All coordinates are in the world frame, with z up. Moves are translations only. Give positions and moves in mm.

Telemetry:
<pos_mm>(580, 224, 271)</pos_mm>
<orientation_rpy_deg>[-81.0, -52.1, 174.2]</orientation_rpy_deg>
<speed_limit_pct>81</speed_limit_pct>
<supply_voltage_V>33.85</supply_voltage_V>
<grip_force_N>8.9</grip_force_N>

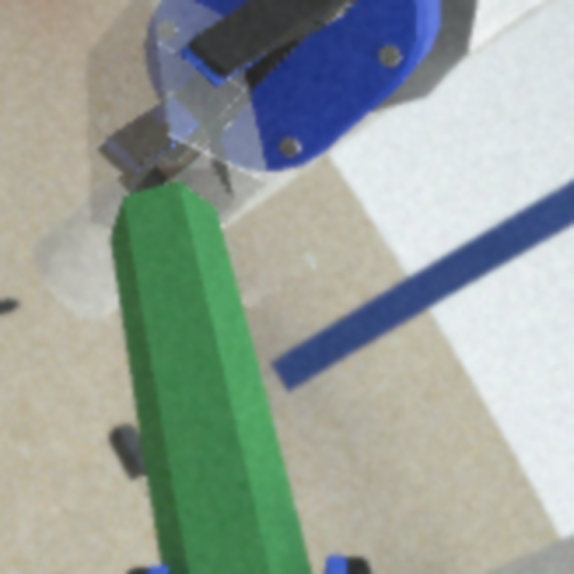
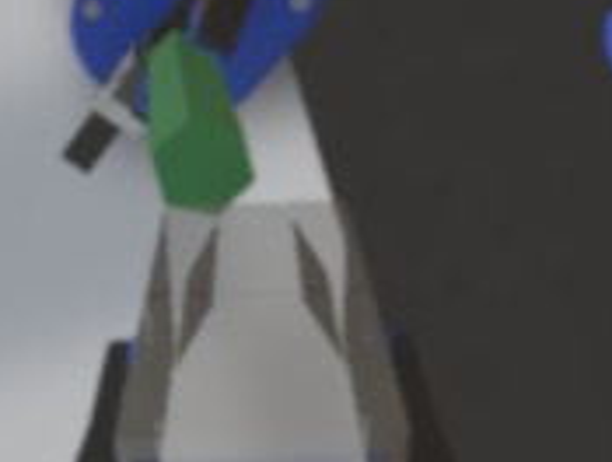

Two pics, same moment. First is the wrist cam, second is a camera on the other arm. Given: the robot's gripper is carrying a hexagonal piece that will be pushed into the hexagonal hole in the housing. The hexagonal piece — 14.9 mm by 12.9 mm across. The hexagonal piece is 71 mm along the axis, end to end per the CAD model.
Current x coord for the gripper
580 mm
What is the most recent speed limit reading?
81%
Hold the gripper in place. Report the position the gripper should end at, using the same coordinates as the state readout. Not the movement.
(580, 224, 271)
